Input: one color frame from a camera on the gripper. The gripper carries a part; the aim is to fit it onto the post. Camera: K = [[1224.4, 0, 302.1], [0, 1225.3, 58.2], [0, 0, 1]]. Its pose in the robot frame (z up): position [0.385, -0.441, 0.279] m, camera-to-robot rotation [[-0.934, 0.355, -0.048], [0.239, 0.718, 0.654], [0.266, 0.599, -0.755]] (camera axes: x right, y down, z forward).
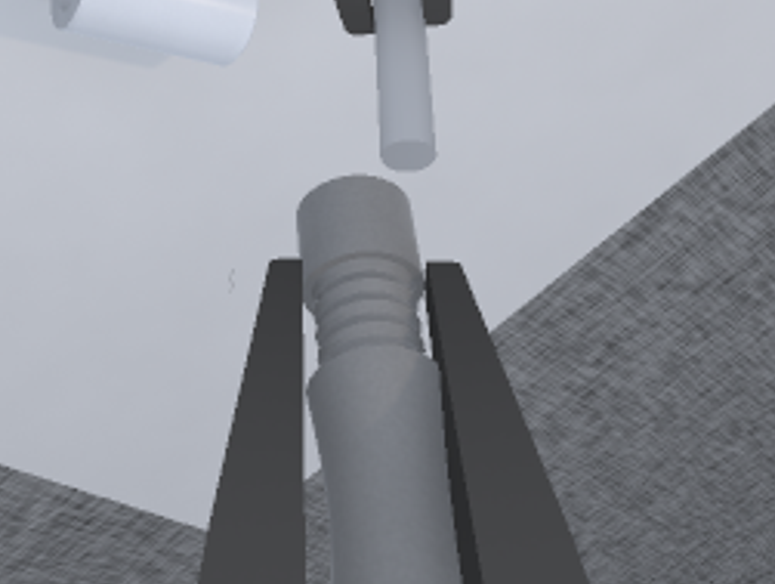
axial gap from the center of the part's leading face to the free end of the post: 10 mm

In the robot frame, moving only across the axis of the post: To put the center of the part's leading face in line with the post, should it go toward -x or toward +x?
-x
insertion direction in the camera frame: [0.00, -0.77, 0.64]
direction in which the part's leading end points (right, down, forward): [-0.06, -0.65, 0.75]

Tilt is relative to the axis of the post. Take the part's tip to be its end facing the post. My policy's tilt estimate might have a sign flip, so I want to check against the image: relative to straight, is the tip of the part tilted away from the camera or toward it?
The tip is tilted away from the camera.

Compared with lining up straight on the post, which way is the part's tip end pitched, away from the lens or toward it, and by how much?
Away from the lens, 9°
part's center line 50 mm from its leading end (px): (398, 570)
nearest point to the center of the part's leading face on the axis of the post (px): (412, 215)

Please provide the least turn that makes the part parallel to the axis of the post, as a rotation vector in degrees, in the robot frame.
[-8, 6, 2]

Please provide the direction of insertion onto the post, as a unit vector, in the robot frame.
[-0.31, -0.14, -0.94]
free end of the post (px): (408, 156)

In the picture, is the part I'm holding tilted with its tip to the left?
Yes

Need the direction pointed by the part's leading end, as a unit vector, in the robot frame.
[-0.21, 0.01, -0.98]

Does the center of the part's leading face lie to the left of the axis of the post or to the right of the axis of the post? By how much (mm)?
left, 8 mm

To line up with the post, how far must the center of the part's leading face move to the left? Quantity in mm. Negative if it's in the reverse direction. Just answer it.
-8
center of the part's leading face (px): (353, 213)
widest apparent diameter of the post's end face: 56 px
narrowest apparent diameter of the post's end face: 32 px
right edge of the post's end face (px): (436, 155)

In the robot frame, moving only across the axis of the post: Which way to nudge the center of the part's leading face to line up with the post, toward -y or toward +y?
+y
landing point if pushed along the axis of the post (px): (351, 154)
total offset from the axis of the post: 8 mm
